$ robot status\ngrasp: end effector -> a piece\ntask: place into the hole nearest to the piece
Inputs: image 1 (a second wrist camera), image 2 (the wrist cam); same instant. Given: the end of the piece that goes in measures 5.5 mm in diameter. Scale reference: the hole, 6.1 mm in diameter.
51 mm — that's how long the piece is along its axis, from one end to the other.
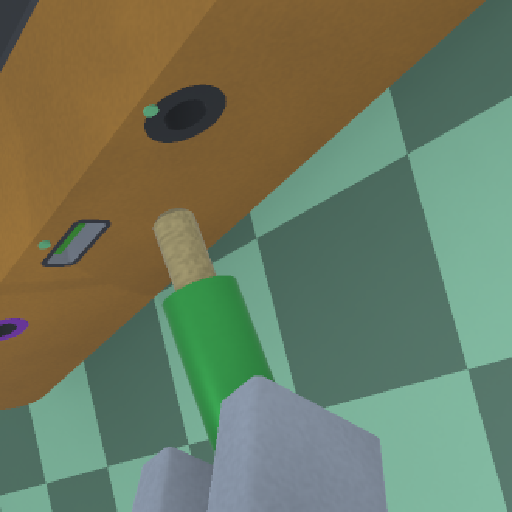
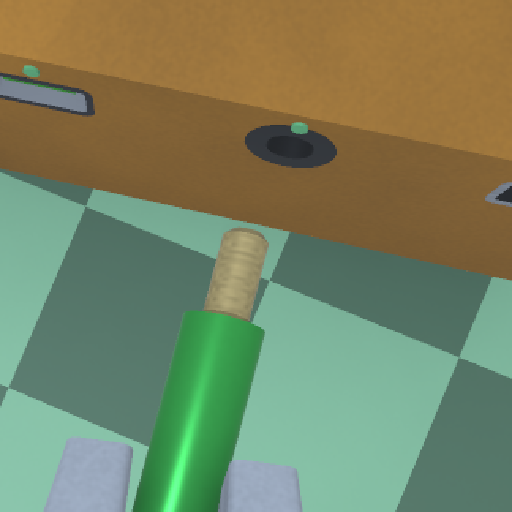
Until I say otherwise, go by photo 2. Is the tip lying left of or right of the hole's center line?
left
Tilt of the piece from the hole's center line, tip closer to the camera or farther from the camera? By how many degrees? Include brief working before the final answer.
If it were straight, the piece would be seen about 72° from end-on
It's seen about 72° from end-on
Its back end leans 72 - 72 = 0°
Answer: 0°
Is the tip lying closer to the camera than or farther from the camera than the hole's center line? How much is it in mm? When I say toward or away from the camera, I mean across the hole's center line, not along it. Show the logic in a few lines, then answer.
Photo 2: tip at [247, 233], hole at [289, 147]
Photo 1: tip at [171, 216], hole at [185, 115]
Let g be the gap along the axis, d the offset away from photo 2's camera, and s the offset to the right in photo 2
s ≈ -2.6 mm
In photo 2 it looks 10.0 mm out along the axis: 0.91 g + 0.41 d + 0.01 s = 10.0
In photo 1 it looks -6.3 mm across the axis (right is positive): 0.72 d + 0.69 s = -6.3
Solving: g = 13.8 mm, d = -6.3 mm
Answer: 6.3 mm closer
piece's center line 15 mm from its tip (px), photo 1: [210, 323]
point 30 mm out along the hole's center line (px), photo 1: [264, 316]
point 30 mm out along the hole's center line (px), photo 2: [235, 378]
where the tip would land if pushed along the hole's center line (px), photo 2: [273, 120]
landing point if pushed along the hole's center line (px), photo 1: [137, 125]
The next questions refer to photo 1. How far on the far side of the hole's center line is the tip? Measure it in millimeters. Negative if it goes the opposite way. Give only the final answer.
-2.2
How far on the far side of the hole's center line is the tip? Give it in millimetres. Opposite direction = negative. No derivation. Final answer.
-2.2
